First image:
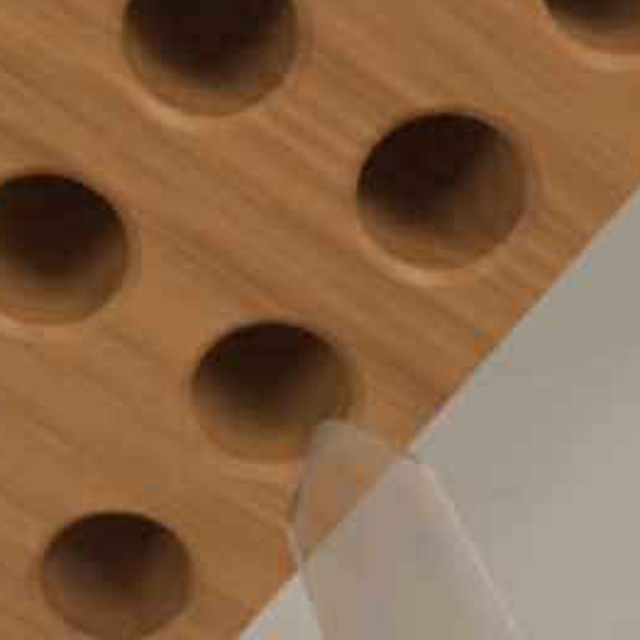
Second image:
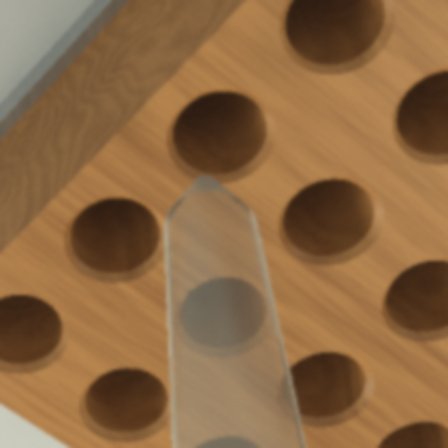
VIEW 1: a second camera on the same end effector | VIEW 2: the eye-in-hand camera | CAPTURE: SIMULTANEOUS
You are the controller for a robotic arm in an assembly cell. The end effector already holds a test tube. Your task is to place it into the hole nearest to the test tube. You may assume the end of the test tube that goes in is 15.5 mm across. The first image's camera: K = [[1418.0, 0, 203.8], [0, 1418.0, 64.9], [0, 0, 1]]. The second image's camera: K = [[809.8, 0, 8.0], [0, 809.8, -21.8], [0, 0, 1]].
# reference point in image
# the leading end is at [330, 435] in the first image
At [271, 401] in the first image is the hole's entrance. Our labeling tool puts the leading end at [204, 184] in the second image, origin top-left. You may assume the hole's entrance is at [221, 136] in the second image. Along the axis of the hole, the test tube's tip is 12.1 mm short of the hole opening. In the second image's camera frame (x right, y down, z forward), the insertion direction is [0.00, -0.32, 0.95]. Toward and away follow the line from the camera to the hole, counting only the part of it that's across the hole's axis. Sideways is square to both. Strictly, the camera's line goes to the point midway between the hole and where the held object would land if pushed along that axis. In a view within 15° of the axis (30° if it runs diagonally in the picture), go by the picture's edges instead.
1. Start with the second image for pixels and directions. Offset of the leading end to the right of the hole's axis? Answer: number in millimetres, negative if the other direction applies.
-6.6

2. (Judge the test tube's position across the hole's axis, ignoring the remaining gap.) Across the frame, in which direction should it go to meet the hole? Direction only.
right

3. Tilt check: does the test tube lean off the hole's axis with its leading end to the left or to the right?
right

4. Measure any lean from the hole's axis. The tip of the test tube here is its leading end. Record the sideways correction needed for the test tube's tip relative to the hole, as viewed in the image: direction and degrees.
Left, 8°
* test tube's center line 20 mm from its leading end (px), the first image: [381, 554]
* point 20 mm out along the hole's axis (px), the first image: [280, 508]
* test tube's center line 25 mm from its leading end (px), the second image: [216, 273]
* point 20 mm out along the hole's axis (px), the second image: [249, 194]
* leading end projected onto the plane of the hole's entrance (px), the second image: [190, 150]
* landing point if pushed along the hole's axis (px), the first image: [321, 375]
